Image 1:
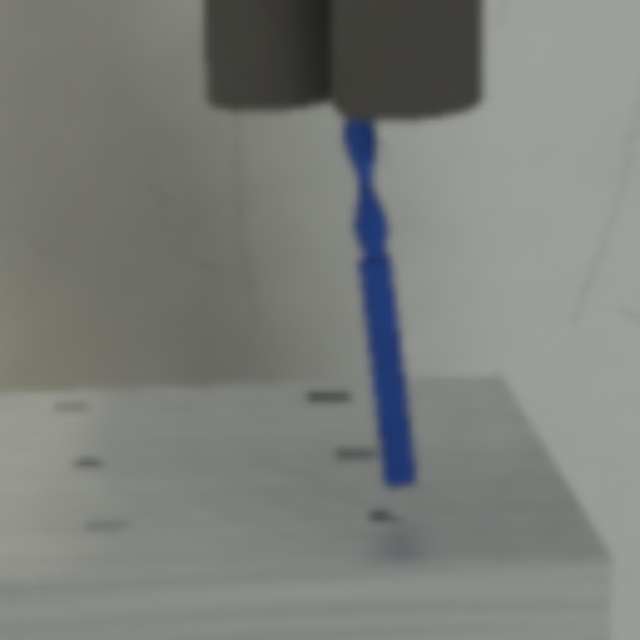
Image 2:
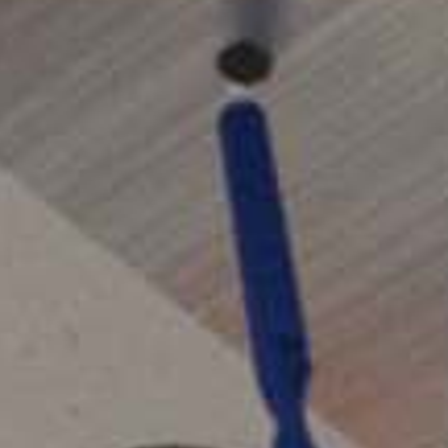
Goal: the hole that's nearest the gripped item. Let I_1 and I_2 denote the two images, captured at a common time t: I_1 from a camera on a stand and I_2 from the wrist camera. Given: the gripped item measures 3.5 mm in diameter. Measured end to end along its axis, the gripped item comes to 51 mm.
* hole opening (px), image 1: (386, 515)
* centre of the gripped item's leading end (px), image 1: (401, 485)
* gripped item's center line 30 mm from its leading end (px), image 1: (365, 183)
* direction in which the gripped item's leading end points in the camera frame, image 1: [0.15, 0.94, 0.31]
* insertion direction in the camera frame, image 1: [0.03, 0.92, 0.38]
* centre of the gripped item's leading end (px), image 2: (241, 117)
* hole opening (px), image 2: (244, 68)
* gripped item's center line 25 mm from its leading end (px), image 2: (285, 377)
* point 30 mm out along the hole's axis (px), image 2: (228, 388)
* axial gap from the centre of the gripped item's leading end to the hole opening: 2.7 mm
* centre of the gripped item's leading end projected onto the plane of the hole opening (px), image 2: (242, 93)
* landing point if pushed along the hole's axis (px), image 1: (400, 511)
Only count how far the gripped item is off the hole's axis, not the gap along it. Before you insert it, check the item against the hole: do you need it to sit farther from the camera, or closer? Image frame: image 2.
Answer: Closer
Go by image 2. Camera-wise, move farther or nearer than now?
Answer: Nearer
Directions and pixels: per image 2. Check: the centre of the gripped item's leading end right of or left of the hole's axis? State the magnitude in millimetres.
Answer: left, 0.1 mm
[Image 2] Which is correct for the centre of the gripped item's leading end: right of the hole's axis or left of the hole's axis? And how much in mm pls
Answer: left, 0.1 mm
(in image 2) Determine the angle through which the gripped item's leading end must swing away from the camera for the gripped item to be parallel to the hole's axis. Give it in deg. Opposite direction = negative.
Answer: -2
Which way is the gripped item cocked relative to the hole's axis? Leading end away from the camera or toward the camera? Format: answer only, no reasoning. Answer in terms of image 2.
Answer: away
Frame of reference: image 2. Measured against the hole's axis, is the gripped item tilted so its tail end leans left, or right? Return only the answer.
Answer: right
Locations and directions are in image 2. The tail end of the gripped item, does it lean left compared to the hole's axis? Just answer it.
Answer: no
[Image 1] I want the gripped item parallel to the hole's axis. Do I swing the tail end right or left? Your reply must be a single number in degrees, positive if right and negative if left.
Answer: +7
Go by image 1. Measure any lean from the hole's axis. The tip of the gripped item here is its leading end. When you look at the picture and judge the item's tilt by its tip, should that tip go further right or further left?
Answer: The tip should go further left.
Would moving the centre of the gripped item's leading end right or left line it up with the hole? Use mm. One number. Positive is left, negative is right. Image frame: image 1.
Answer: +1.5
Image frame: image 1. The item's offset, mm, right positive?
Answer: 1.5 mm
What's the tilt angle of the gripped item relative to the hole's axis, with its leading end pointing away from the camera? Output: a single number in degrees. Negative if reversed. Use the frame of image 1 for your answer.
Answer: -4
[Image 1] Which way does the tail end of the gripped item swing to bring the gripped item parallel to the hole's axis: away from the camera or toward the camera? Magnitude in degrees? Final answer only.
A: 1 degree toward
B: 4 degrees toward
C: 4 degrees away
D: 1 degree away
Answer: B
